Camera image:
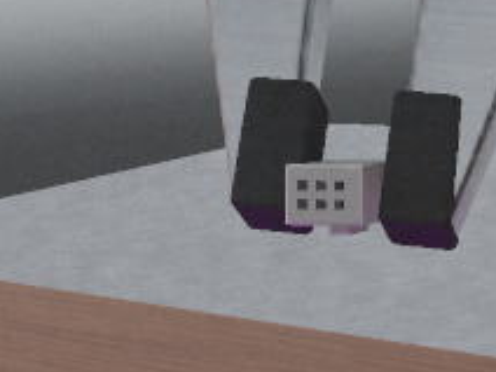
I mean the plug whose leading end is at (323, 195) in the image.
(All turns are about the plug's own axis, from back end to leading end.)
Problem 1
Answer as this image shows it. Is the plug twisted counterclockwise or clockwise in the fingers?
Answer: Counterclockwise
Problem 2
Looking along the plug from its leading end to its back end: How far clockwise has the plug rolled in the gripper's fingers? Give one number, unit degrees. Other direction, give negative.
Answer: -5
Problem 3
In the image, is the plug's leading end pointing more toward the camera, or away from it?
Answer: Toward
